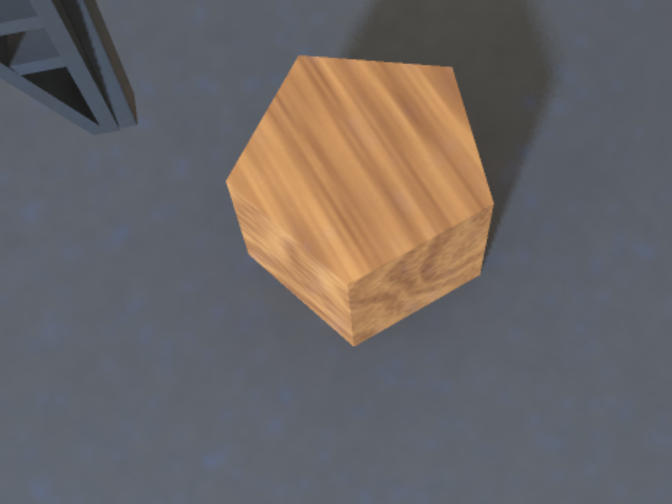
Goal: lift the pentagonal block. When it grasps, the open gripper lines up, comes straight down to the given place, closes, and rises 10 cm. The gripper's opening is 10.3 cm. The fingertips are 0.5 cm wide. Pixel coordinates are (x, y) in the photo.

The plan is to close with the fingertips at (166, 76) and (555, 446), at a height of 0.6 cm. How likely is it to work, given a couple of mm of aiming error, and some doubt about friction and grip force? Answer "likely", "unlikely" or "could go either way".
likely
